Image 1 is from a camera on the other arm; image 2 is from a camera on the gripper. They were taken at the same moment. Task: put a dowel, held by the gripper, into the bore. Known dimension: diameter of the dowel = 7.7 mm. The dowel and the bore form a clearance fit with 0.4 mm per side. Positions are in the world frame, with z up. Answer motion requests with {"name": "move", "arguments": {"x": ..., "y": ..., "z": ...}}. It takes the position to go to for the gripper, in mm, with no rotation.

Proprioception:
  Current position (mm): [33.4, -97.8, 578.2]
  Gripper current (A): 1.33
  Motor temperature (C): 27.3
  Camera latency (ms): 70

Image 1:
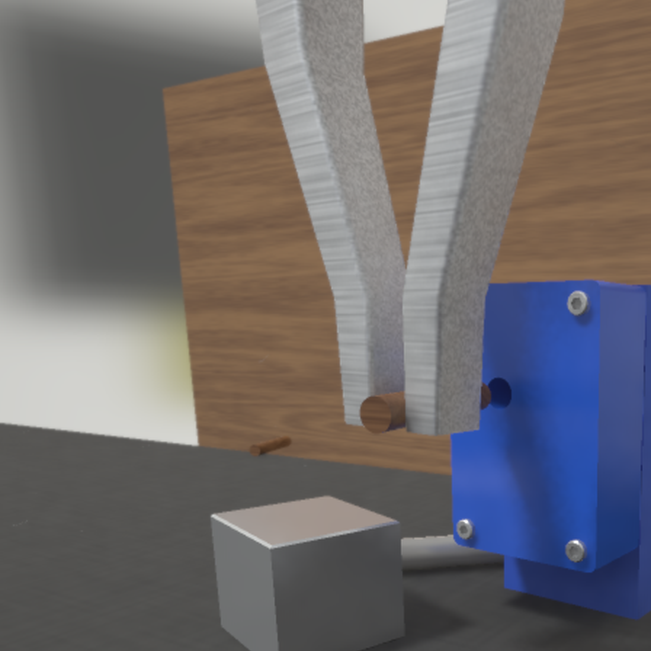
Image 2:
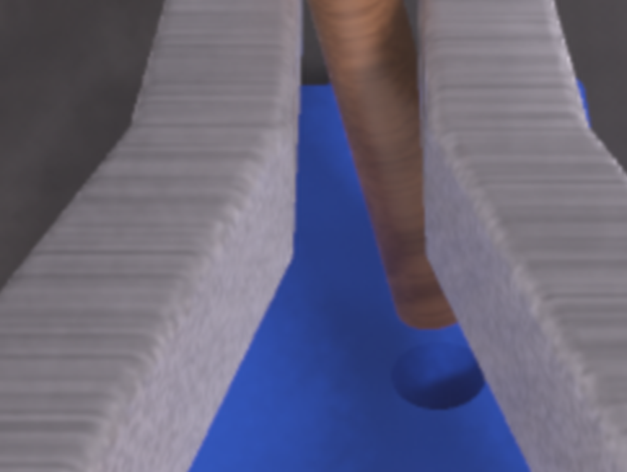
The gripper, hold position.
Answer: {"name": "move", "arguments": {"x": 33.4, "y": -97.8, "z": 578.2}}

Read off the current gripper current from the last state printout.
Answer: 1.33 A
